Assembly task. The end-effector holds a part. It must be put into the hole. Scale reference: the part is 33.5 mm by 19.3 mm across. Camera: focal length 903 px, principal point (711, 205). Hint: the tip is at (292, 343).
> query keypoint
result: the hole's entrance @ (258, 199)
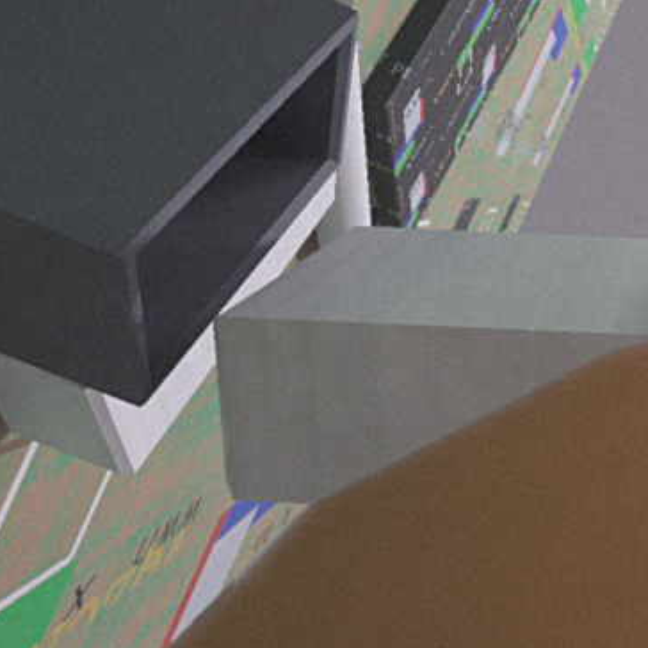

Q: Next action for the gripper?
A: Tilt the part's tail end 19° toward the bottom of the picture and 11° further from the camera, pivoting on its tip. Turn it 31° anticlockwise, as seen from its tail end. Shift the part 13.0 mm toward the top of the picture and 8.1 mm nearer to the camera. Then slide it straight in.
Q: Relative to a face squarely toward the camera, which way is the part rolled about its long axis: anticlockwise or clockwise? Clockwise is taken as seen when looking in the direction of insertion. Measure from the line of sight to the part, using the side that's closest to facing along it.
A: anticlockwise
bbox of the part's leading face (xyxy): [212, 236, 348, 482]
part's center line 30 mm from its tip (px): (555, 355)
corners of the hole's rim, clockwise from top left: (348, 40), (334, 162), (157, 377), (143, 254)
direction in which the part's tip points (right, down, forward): [-1.00, -0.05, -0.01]
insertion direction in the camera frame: [-0.91, -0.40, -0.10]
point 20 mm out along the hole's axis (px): (432, 272)
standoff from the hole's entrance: 8.2 mm
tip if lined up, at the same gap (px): (330, 229)
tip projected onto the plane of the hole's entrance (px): (222, 315)
